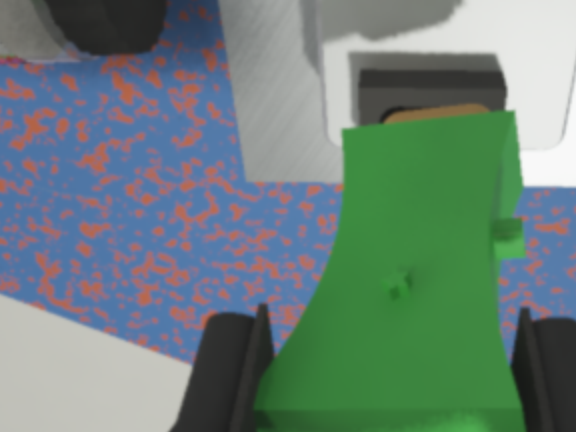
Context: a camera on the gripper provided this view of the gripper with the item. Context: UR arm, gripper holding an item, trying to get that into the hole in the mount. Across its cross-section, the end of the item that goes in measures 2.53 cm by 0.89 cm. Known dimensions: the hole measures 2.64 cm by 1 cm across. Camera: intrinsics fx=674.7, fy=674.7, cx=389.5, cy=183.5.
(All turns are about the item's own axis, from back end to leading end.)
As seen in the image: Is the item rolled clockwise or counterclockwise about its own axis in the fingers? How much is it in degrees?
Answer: Counterclockwise, 12°
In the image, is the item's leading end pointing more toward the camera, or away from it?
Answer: Away
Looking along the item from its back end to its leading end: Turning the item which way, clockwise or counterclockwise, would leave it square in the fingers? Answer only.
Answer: Clockwise
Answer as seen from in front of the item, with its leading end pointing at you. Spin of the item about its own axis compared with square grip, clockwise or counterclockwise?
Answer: Clockwise
